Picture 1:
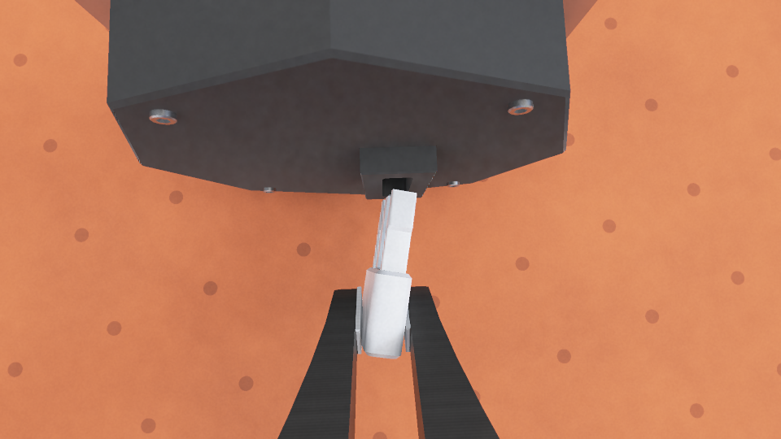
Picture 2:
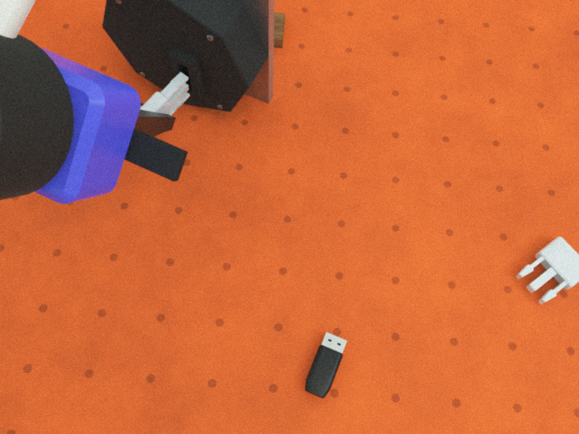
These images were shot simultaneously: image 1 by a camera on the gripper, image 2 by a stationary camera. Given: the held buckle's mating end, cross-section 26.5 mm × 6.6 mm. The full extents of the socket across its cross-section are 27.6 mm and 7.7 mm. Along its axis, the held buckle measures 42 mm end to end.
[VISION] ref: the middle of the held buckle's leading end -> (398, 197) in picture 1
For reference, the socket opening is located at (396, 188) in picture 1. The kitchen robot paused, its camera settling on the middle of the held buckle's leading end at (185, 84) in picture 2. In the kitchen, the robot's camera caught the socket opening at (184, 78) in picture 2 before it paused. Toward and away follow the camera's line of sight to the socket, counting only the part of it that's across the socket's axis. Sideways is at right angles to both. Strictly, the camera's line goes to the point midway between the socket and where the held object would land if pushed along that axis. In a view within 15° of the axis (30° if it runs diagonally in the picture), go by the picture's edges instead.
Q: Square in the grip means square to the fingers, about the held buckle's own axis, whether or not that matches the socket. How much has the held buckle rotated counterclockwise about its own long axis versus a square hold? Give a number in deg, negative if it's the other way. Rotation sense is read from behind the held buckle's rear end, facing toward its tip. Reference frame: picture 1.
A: -7
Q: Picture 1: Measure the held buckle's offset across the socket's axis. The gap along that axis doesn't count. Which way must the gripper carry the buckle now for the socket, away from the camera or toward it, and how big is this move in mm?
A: Toward the camera, 4.2 mm.
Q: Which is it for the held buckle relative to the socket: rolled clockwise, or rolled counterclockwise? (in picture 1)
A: Clockwise
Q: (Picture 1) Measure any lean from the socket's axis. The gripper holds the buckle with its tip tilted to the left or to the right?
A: The tip is tilted to the right.
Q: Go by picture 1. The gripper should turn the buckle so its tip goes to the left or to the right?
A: So the tip goes to the left.
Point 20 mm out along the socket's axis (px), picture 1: (398, 259)
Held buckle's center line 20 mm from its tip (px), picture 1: (388, 265)
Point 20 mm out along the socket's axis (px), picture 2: (169, 100)
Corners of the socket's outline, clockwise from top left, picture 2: (176, 62), (187, 67), (192, 92), (182, 88)
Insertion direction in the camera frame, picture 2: [0.42, -0.83, 0.37]
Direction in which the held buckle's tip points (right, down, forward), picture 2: [0.58, -0.74, 0.34]
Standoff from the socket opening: 1.9 mm
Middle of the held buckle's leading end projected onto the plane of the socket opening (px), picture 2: (186, 82)
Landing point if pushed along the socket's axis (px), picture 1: (397, 190)
